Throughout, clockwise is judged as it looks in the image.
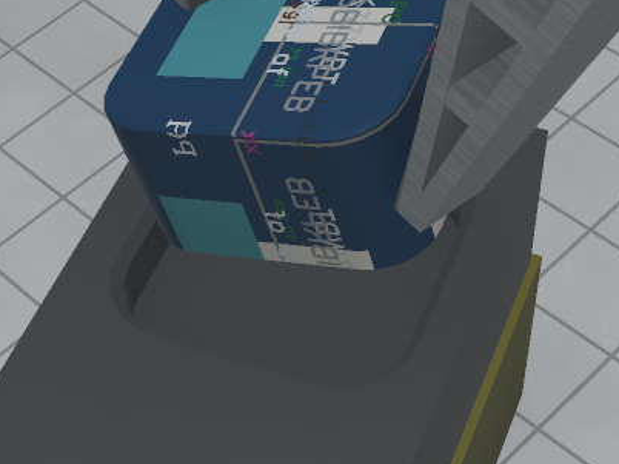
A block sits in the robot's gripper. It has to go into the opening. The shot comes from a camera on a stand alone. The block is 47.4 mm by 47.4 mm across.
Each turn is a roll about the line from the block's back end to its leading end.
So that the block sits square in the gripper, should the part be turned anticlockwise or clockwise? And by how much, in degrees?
Clockwise, 30°

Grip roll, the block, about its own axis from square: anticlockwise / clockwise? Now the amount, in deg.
Anticlockwise, 30°
